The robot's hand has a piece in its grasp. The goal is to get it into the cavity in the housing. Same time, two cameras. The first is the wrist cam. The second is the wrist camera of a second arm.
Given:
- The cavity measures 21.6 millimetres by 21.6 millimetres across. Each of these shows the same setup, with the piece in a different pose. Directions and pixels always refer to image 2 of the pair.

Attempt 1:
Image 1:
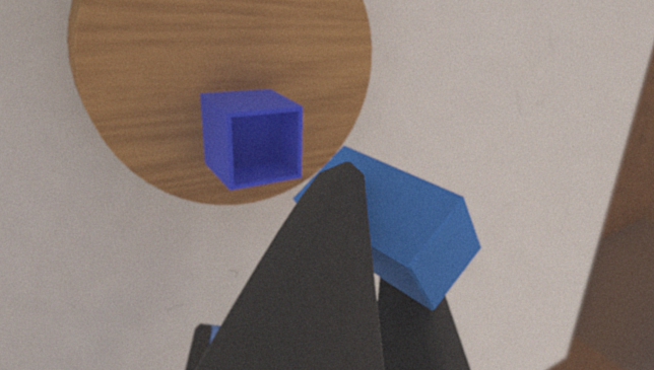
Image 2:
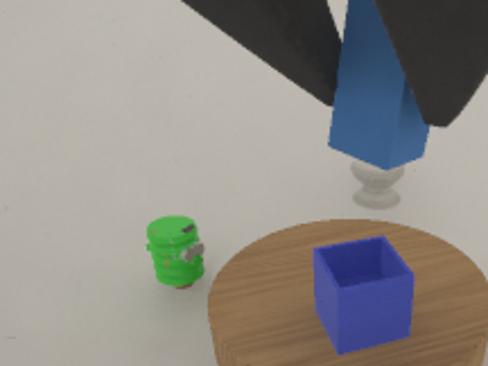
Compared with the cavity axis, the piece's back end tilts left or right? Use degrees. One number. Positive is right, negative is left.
+8

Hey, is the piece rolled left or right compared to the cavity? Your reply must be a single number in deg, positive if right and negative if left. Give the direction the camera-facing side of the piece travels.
+34

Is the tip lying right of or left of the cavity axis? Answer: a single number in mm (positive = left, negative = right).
-3

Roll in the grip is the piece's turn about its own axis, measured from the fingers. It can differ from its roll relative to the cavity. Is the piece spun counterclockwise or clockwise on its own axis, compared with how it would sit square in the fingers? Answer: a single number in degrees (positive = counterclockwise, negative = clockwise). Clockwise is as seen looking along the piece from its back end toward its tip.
-11

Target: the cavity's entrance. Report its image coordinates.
x=362, y=261

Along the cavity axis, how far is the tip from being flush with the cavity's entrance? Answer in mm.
36 mm

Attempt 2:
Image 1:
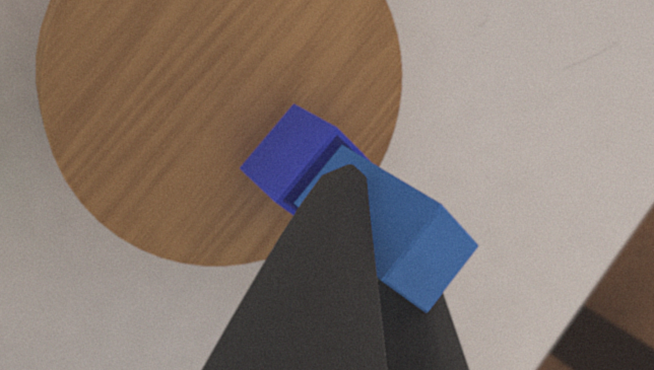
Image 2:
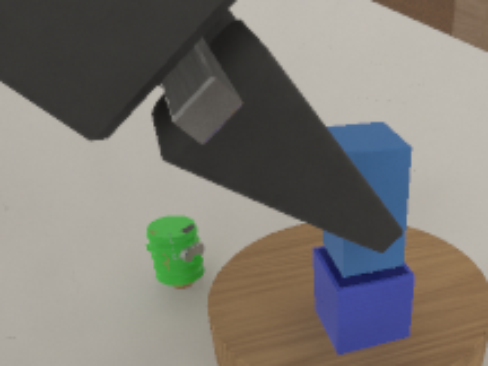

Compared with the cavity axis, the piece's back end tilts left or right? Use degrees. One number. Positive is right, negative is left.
0

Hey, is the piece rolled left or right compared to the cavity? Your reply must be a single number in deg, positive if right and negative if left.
0

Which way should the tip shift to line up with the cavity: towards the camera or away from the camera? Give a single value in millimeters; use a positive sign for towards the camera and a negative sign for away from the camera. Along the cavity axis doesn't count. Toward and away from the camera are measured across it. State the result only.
0

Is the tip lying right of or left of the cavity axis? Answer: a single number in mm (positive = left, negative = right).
0

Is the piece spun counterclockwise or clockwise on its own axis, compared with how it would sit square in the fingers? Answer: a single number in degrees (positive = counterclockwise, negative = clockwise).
0

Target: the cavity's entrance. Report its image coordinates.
x=362, y=261

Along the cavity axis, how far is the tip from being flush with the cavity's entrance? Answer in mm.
2 mm

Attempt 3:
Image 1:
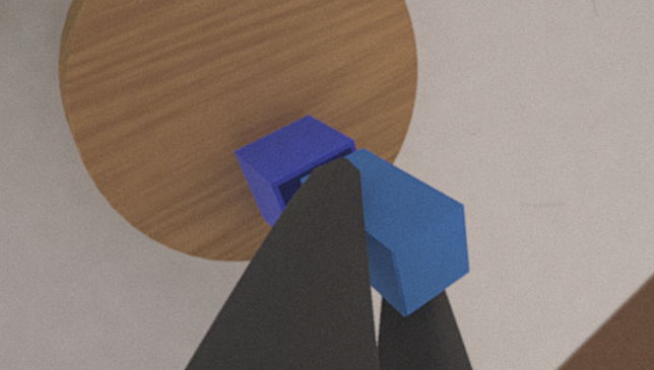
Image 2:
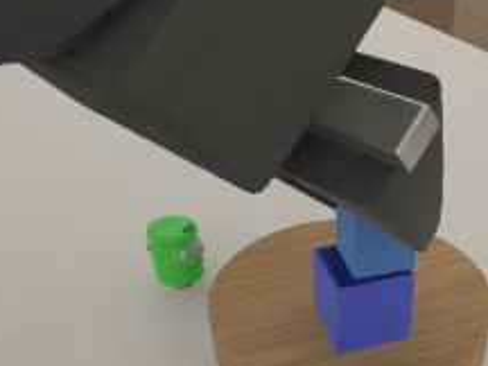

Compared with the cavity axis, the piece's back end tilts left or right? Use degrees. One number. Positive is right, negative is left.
0

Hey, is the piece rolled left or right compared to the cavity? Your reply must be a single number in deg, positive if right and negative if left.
-2

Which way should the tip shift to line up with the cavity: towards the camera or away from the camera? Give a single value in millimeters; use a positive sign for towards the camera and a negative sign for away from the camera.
+2

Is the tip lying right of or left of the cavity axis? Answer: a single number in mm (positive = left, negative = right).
-4

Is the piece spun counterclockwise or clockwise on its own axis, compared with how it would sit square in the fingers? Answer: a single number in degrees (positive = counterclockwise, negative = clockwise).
-28

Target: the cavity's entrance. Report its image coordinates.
x=362, y=261

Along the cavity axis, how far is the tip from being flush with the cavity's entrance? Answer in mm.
0 mm
